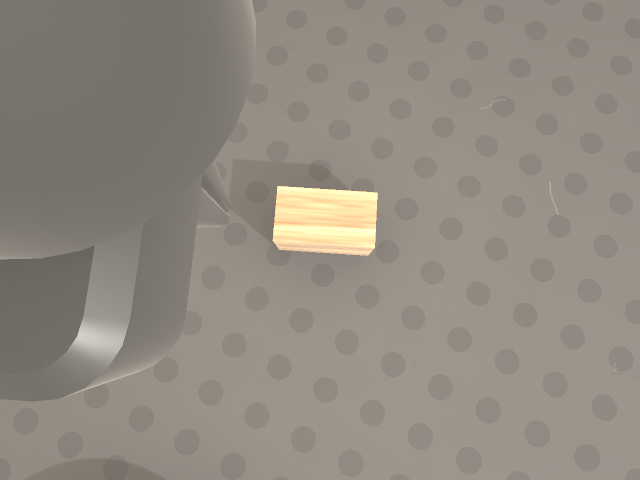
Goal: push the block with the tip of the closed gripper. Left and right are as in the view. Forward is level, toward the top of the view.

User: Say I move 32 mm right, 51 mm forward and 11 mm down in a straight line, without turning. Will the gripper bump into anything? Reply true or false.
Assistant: false
